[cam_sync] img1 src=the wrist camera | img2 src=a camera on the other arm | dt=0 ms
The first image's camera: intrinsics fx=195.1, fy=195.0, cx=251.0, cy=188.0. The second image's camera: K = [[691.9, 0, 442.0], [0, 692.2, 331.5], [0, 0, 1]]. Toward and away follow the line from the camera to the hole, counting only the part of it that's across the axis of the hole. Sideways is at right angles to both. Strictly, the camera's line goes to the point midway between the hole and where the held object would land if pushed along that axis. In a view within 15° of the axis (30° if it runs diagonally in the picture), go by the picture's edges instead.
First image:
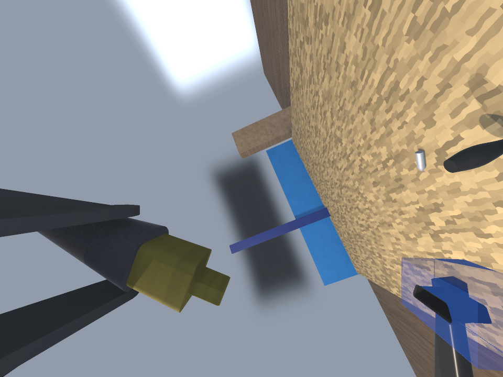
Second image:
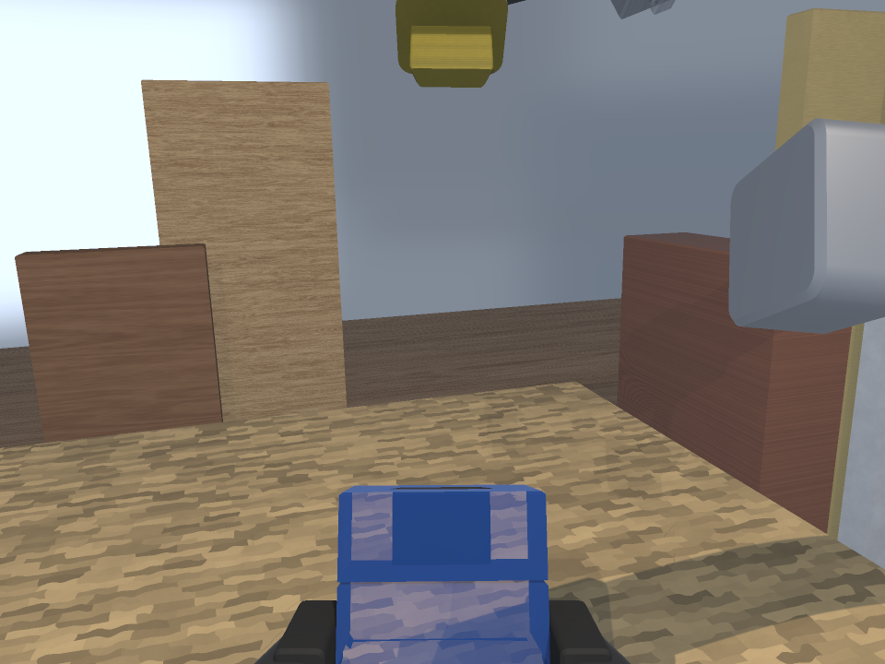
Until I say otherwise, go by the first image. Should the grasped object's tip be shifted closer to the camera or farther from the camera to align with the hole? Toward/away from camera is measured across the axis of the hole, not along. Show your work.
The first image: tip at (225, 289), hole at (430, 300)
The second image: tip at (451, 78), hole at (441, 488)
Let g be the gap along the axis, d the offset away from the first image's camera, and s the offset downward in the first image
s ≈ -0.1 mm
In the first image it looks 55.6 mm out along the axis: 0.83 g + 0.56 d = 55.6
In the second image it looks 2.0 mm across the axis (right is positive): -0.87 d + 0.48 s = 2.0
Solving: g = 68.6 mm, d = -2.4 mm
Answer: Farther

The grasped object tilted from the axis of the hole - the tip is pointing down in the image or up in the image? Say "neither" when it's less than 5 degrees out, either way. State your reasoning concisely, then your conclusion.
Tip at (225, 289)
50 mm back along its center line: (101, 237)
If it were straight, that would be at (95, 282)
The difference has a component of 45.2 px up in the image
At about 3.02 px/mm, that's 45.2 / 3.02 = 15.0 mm
Its tail end leans asin(15.0 / 50) = 17° that way, so its tip points down in the image
Answer: Down

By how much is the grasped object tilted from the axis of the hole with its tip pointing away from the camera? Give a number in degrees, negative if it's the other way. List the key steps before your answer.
If it were straight, the grasped object would be seen about 101° from end-on
It's seen about 91° from end-on
Its tail end leans 101 - 91 = 10° closer to the camera, so its tip points farther from the camera
Answer: 10
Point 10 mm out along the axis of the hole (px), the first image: (398, 298)
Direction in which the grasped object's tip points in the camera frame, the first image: [0.93, 0.35, -0.07]
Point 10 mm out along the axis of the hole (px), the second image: (440, 422)
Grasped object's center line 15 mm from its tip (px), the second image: (450, 21)
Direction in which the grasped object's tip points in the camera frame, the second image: [0.00, 0.87, -0.50]
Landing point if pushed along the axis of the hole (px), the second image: (454, 487)
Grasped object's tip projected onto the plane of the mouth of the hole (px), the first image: (435, 300)

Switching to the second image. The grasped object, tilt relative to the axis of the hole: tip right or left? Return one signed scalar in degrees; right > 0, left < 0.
0
